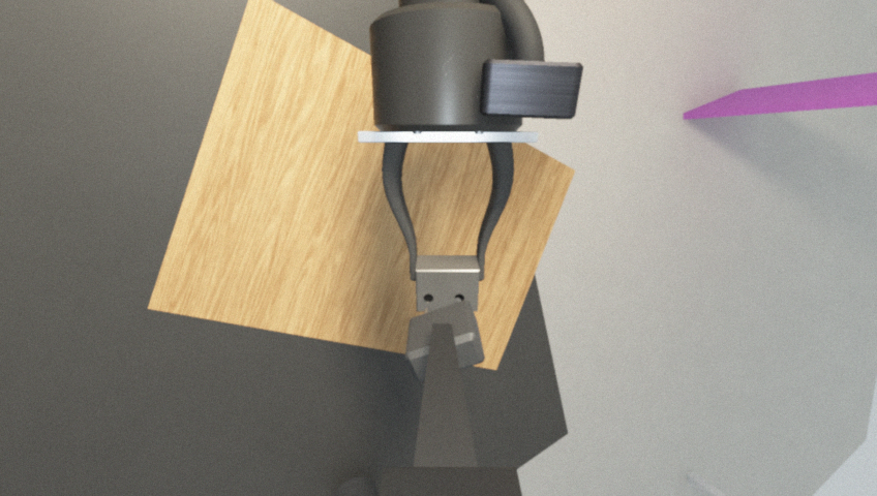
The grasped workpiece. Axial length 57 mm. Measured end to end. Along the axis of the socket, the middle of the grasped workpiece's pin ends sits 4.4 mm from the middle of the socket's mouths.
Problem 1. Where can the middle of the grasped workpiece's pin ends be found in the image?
(442, 305)
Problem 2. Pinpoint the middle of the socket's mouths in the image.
(443, 298)
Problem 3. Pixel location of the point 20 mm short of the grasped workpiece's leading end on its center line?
(443, 321)
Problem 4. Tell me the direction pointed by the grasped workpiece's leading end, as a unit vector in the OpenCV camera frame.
[-0.01, -0.31, 0.95]
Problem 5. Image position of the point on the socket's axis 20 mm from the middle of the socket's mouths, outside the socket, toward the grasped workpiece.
(444, 315)
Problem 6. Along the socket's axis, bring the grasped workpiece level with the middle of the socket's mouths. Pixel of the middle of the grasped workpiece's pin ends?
(442, 301)
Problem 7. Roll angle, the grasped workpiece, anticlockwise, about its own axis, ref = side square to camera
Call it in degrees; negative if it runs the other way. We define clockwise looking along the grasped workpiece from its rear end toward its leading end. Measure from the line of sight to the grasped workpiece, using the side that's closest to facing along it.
17
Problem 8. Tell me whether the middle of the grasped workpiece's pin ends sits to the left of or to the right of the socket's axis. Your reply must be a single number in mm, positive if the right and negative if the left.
-1
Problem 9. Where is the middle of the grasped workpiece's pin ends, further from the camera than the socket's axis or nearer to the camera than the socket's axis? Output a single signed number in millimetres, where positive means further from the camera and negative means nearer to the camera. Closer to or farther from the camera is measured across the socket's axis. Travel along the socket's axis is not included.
2
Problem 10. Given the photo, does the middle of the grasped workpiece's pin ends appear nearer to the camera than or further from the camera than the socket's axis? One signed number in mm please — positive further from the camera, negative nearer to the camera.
2
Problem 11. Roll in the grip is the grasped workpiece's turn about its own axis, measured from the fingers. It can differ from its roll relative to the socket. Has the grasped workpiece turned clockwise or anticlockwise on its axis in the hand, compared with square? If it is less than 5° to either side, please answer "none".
Anticlockwise
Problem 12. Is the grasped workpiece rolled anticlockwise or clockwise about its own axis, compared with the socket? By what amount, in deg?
Anticlockwise, 20°
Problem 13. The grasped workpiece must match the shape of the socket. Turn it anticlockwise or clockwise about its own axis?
Clockwise
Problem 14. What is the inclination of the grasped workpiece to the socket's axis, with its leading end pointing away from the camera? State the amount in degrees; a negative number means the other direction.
4
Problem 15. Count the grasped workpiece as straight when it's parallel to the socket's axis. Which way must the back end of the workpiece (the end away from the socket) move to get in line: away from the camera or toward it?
Away from the camera
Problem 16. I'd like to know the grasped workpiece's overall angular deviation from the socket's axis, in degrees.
4°
